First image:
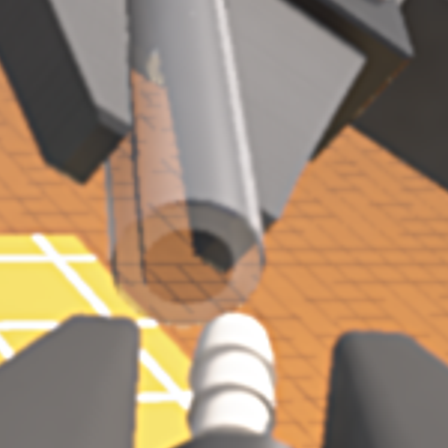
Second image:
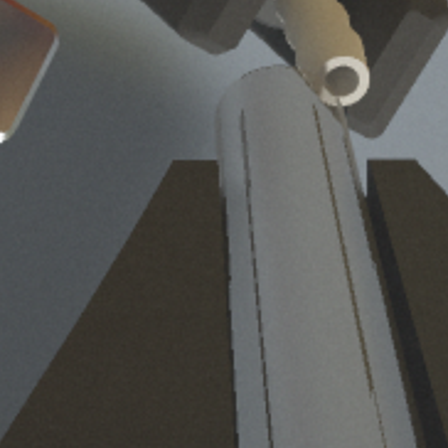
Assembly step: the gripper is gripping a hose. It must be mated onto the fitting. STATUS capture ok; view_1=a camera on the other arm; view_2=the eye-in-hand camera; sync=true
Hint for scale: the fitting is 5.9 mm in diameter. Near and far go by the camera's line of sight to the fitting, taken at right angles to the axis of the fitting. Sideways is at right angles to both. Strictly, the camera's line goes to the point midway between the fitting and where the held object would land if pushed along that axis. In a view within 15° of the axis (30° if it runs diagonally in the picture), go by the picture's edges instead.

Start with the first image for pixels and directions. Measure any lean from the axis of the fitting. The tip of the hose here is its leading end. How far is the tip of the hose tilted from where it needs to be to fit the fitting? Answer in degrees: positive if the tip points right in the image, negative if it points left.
+5°

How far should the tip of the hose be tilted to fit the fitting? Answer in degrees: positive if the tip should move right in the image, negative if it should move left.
-5°

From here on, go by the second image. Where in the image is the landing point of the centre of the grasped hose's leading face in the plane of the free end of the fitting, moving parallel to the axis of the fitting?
(275, 109)

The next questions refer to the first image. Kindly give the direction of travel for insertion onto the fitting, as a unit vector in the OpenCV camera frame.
[-0.07, 0.62, -0.78]

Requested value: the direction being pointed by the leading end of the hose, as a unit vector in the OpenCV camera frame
[0.02, 0.67, -0.74]

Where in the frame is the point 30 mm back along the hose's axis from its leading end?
(162, 43)

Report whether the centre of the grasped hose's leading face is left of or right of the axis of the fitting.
left

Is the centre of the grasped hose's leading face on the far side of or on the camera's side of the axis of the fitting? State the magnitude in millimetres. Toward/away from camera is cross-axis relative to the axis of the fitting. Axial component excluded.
camera's side, 5.0 mm

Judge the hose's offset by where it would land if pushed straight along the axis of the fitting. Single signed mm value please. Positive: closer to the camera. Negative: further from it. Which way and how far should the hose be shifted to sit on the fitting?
-5.0

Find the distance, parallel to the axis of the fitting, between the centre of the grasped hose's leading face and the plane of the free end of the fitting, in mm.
1.5 mm

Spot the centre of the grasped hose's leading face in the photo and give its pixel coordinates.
(188, 267)

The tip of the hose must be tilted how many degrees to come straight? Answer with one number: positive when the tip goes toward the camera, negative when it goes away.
+4°

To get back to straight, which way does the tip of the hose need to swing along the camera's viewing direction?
Toward the camera

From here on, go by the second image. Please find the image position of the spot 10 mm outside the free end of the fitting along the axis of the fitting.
(377, 160)

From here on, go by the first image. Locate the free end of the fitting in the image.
(231, 343)

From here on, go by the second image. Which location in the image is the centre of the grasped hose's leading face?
(279, 120)

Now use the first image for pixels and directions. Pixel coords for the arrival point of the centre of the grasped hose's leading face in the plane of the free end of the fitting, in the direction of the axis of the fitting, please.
(187, 279)

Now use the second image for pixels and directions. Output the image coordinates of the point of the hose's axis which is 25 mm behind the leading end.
(318, 383)

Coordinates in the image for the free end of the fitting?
(341, 81)
